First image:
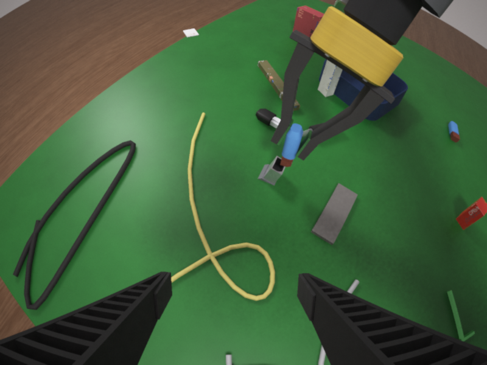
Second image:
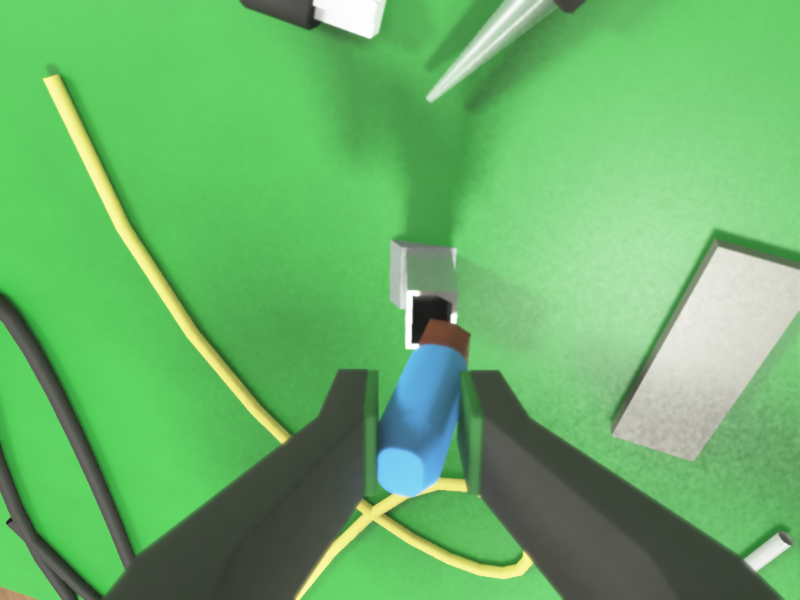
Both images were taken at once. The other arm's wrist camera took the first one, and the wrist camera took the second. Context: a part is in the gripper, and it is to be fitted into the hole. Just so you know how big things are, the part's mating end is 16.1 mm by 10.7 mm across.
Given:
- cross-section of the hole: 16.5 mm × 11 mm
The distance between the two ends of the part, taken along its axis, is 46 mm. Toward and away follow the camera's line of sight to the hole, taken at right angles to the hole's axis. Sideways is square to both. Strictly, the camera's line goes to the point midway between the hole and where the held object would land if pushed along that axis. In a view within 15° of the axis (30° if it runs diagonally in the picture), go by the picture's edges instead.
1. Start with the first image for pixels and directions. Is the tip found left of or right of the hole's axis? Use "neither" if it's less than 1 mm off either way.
right

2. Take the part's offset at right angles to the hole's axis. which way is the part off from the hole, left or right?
right

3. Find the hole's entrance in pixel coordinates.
(279, 165)

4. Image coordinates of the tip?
(287, 161)

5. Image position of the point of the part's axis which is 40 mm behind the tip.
(294, 133)

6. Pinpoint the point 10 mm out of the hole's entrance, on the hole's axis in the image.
(283, 160)

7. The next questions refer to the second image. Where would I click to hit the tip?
(449, 348)

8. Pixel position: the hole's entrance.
(431, 320)

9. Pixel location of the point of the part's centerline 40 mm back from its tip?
(408, 451)

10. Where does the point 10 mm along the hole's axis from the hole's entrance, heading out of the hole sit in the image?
(433, 342)

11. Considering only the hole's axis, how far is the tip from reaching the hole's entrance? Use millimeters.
12.5 mm

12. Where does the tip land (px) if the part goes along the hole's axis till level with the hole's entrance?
(445, 321)

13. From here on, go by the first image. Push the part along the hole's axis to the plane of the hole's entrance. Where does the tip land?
(282, 167)

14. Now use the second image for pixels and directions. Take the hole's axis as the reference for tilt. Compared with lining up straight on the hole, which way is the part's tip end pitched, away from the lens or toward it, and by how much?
Away from the lens, 6°

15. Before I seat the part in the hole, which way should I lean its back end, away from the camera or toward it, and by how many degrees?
Away from the camera, by 6 degrees.
